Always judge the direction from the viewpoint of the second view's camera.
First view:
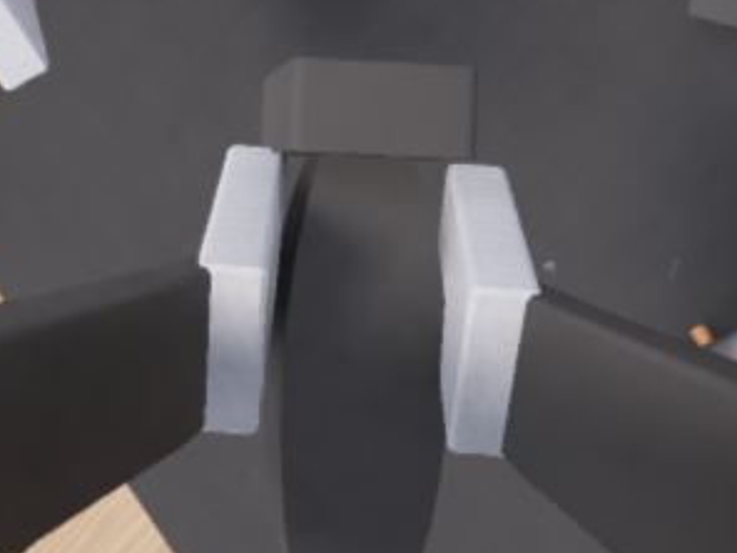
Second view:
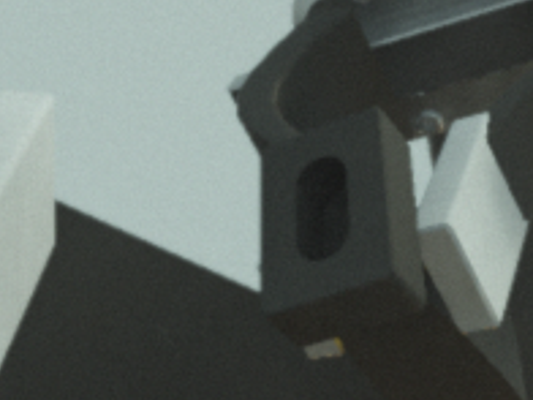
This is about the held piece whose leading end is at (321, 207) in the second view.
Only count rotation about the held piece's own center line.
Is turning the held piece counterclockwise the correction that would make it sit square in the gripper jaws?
No
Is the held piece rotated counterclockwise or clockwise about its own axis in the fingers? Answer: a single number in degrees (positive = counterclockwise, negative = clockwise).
8
